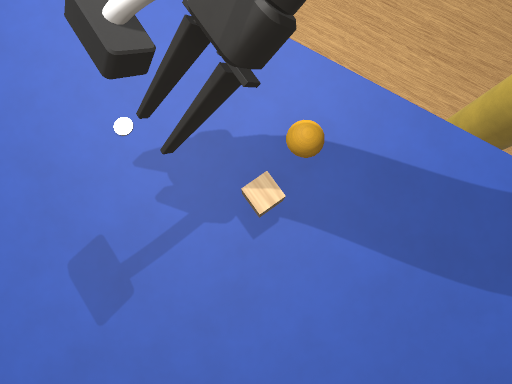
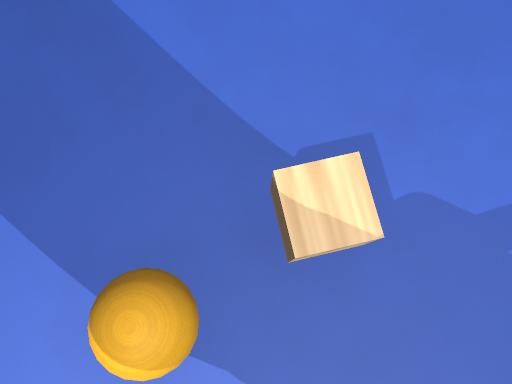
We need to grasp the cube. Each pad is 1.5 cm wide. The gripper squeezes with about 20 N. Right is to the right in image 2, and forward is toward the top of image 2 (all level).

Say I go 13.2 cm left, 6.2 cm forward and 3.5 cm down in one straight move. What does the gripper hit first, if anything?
Nothing
